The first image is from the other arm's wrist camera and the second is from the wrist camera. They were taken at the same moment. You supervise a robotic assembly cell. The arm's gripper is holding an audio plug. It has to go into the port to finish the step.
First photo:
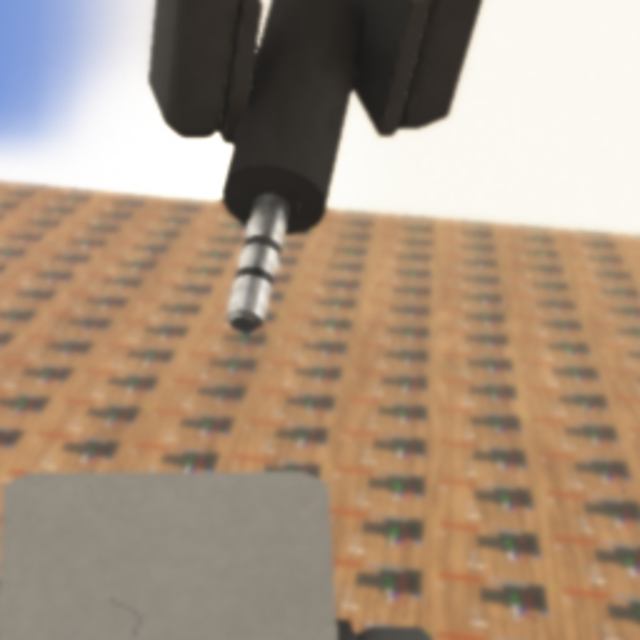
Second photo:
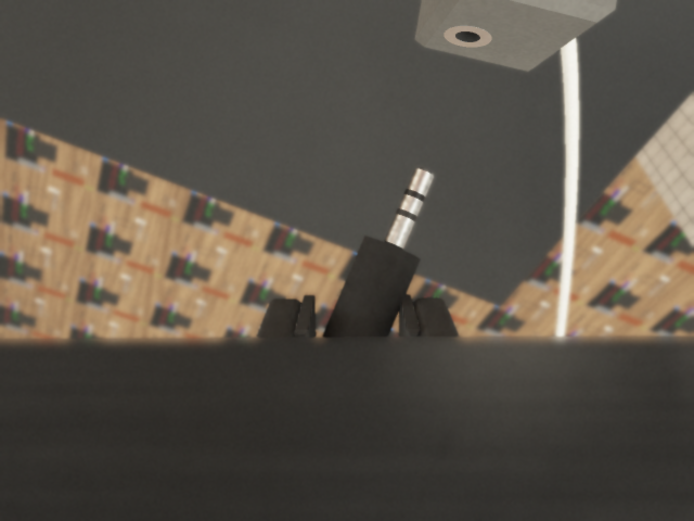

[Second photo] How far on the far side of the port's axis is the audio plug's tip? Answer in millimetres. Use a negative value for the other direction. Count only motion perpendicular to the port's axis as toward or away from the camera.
3
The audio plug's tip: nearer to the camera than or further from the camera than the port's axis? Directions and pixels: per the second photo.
further
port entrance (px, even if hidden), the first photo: x=223, y=541
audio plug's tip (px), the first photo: x=243, y=325
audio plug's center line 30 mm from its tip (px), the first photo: x=303, y=73
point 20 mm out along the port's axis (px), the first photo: x=218, y=325
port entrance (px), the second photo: x=467, y=36
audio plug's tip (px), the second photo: x=425, y=170
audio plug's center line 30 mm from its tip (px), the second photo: x=354, y=337
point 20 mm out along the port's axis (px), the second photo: x=447, y=157
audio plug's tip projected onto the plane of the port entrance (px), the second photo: x=446, y=41
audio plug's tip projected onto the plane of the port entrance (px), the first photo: x=250, y=556
